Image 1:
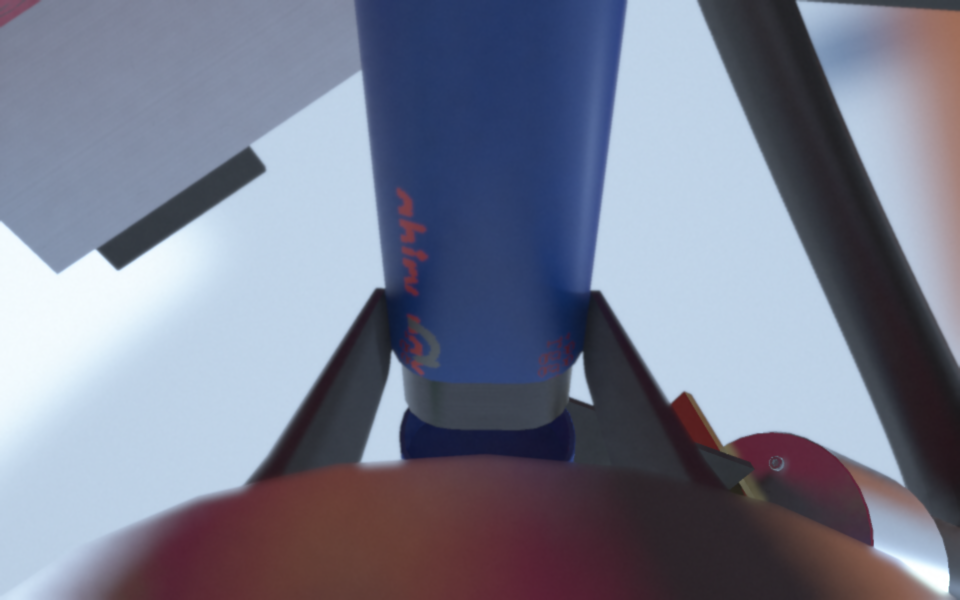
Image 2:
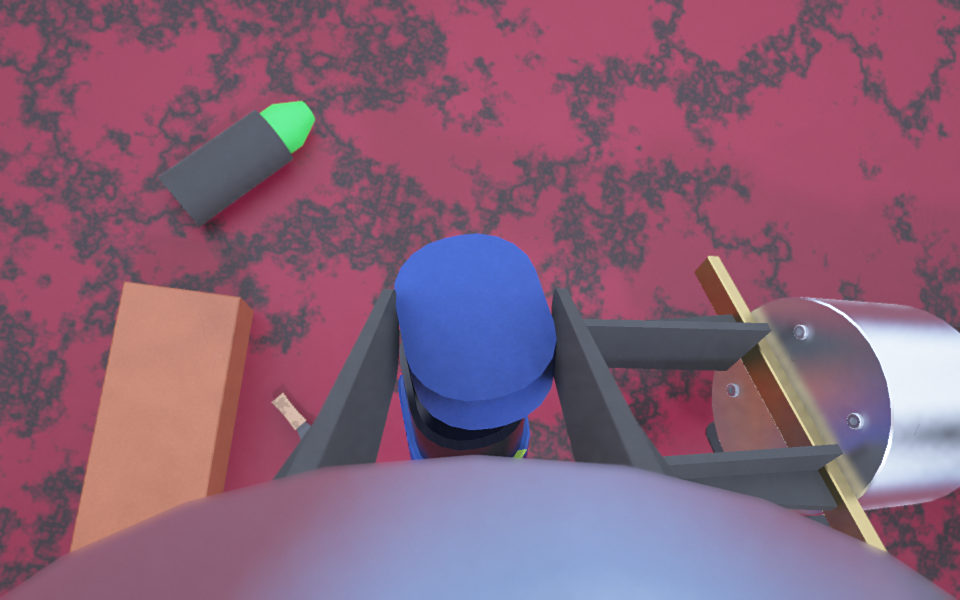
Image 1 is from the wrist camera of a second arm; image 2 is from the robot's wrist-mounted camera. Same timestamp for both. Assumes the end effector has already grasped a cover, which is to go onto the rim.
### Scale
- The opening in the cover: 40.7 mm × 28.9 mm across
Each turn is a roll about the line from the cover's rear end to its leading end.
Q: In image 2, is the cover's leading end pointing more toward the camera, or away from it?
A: Away

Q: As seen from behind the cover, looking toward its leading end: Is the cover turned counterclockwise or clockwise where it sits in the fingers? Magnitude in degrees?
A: Counterclockwise, 12.4°
